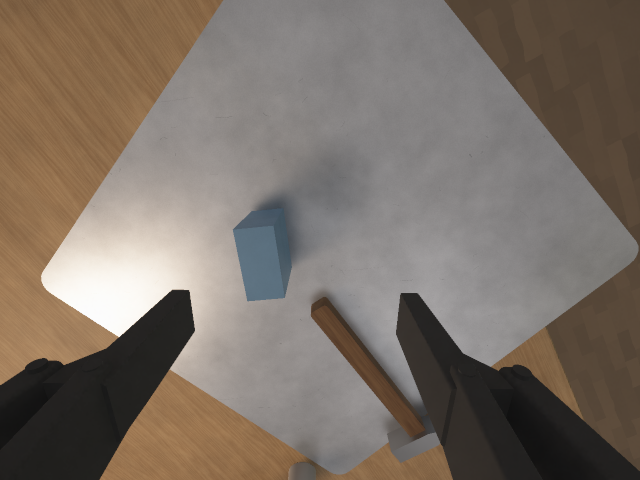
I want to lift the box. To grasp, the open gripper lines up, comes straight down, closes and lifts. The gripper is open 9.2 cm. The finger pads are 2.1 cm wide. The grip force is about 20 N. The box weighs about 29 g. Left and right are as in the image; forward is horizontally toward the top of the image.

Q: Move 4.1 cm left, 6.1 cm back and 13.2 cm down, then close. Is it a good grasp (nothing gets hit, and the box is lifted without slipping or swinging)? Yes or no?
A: No

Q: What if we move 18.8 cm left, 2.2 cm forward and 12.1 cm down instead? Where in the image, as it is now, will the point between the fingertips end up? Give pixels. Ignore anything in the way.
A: [77, 207]

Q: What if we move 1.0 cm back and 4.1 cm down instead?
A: [301, 288]

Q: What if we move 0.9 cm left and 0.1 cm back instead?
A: [275, 315]

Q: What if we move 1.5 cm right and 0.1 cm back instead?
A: [329, 314]
